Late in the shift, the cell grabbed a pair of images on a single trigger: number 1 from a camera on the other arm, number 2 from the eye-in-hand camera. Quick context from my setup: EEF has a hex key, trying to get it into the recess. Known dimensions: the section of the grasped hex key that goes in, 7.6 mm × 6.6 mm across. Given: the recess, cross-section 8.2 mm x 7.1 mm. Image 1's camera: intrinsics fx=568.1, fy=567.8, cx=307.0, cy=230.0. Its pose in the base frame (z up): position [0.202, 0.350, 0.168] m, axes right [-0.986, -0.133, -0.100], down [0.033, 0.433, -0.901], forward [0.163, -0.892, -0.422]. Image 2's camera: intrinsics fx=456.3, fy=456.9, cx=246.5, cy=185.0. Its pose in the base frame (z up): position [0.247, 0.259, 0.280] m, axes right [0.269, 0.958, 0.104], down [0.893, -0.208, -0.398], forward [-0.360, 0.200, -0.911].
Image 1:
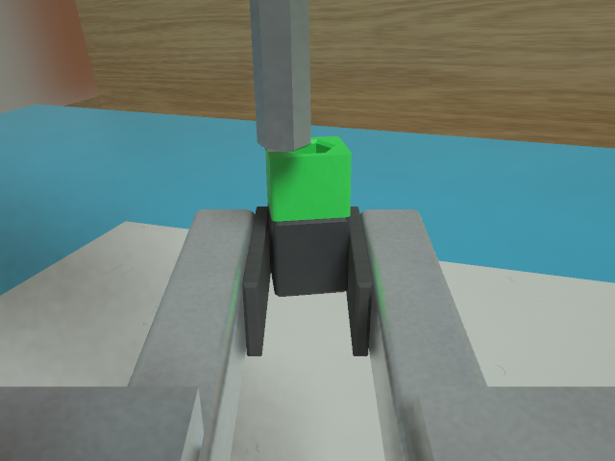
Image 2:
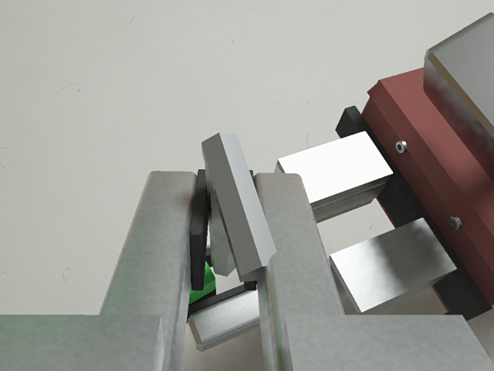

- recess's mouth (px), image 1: [306, 146]
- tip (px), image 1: [284, 146]
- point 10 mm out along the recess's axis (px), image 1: [305, 81]
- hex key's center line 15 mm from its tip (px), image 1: [280, 33]
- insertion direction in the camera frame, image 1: [0.01, 0.92, 0.40]
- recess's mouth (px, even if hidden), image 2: [190, 270]
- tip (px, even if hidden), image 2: [223, 265]
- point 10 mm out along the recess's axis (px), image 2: [187, 260]
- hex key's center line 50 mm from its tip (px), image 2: [224, 189]
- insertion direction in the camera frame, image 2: [-0.04, 0.46, 0.88]
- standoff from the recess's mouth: 2.7 mm
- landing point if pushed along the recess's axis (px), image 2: [223, 267]
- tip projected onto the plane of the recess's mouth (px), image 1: [284, 164]

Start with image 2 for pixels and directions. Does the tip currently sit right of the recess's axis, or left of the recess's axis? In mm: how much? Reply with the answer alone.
right, 10.1 mm

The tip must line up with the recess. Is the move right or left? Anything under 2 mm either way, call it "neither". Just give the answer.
left

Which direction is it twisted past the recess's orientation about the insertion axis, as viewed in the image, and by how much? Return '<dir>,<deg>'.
clockwise,15

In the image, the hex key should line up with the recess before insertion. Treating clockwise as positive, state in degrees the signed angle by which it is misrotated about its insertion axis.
+15°
